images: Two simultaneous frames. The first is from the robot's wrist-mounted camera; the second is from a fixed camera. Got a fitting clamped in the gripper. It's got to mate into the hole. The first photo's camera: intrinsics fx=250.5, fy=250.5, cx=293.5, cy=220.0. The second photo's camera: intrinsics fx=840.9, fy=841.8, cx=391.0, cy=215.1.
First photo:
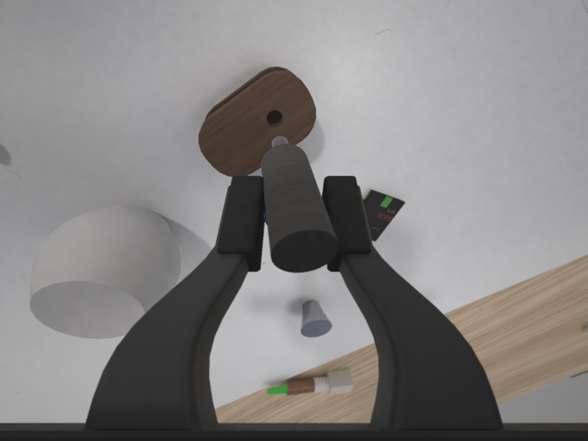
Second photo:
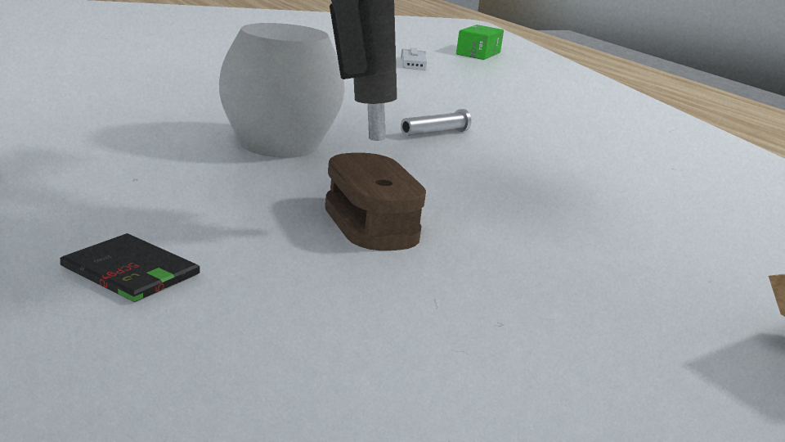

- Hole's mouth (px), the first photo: (275, 119)
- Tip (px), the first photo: (279, 143)
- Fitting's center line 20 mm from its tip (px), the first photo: (289, 183)
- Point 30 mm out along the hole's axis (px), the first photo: (287, 154)
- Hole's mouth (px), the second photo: (383, 182)
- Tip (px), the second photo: (377, 138)
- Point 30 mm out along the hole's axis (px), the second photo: (394, 86)
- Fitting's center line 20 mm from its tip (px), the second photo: (374, 71)
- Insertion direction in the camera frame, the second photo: [-0.11, 0.92, 0.38]
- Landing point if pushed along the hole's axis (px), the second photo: (372, 180)
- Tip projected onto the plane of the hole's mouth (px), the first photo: (275, 129)
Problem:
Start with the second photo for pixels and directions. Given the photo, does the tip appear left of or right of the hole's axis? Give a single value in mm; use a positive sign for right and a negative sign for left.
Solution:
-3.3
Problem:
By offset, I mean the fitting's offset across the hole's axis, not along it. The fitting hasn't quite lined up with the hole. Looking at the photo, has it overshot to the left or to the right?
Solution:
It has overshot to the left.
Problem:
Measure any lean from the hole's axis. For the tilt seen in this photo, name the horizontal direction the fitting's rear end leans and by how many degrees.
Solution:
Left, 7.9°
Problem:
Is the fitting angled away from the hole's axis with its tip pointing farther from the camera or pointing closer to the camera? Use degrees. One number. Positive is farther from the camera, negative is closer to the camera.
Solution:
-1.4
